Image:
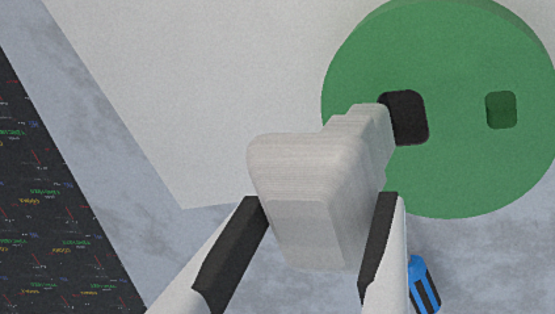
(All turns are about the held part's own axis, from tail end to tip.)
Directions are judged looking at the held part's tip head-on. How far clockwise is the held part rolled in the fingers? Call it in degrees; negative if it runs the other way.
3
